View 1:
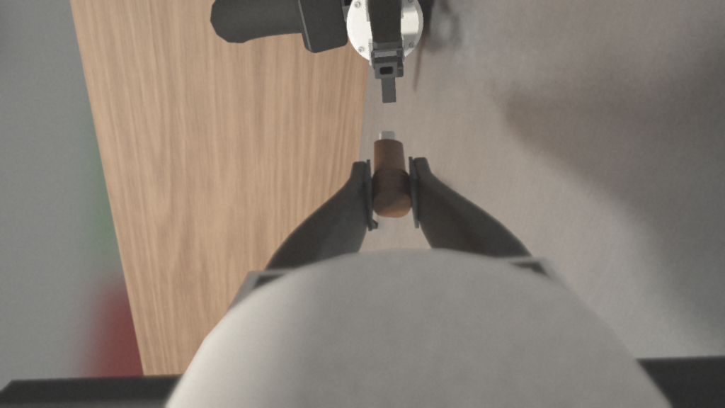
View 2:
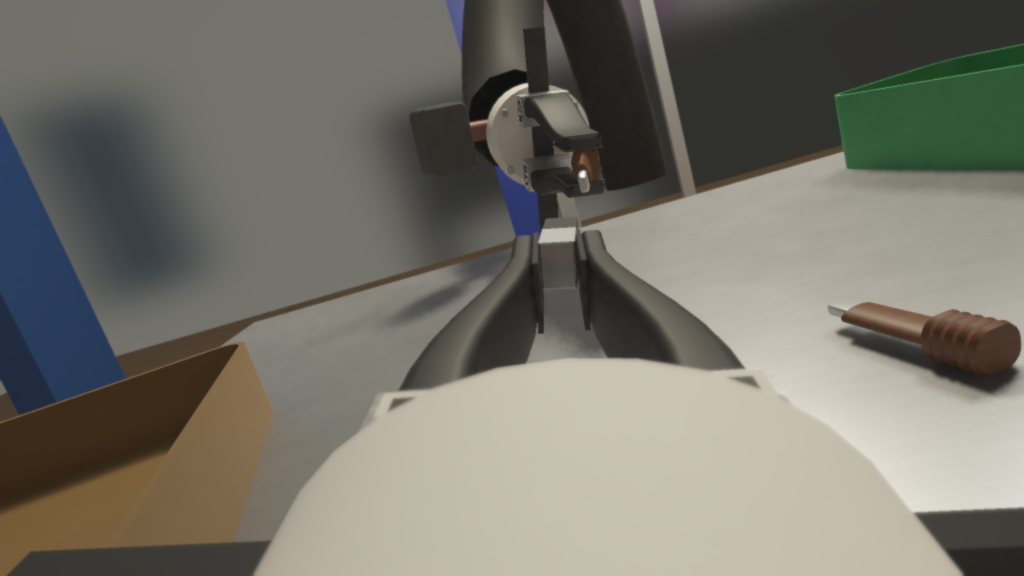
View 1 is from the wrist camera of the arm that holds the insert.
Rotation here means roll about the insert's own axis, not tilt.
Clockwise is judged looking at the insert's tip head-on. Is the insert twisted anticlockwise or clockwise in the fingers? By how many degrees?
anticlockwise, 9°
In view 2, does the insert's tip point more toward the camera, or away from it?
toward
